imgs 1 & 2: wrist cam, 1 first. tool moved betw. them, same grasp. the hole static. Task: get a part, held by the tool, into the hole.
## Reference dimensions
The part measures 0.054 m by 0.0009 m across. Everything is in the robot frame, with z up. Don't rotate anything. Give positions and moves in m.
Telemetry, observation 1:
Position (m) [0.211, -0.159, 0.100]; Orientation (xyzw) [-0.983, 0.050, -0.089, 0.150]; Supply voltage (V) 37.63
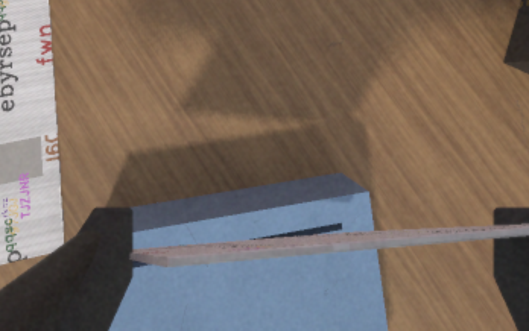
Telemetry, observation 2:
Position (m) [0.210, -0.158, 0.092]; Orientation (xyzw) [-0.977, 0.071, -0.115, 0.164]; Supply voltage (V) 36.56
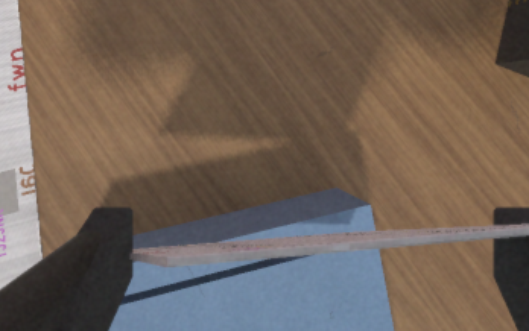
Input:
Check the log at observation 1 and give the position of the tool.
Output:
[0.211, -0.159, 0.100]
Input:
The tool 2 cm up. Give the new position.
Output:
[0.210, -0.158, 0.112]
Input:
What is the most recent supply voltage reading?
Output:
36.56 V
